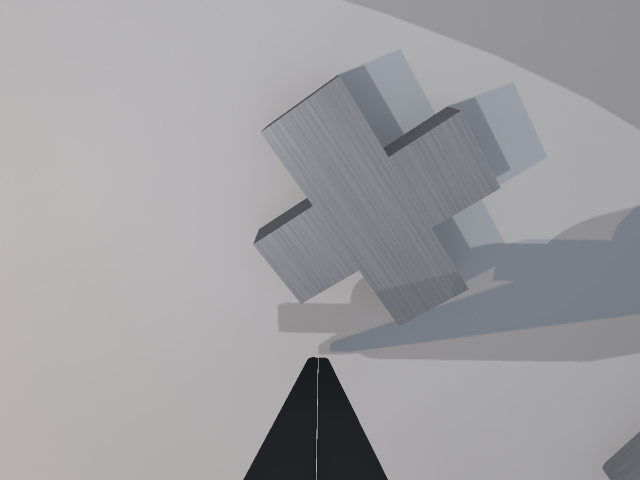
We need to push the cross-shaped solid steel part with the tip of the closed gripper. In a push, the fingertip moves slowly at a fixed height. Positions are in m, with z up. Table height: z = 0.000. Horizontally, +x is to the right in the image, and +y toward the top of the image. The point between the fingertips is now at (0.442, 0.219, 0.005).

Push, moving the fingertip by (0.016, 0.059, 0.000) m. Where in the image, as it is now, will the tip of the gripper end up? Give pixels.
(370, 209)

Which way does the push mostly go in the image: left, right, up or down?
up

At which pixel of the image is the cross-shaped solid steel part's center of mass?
(370, 210)

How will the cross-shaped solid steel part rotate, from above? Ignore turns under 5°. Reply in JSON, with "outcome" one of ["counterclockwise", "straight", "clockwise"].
{"outcome": "straight"}
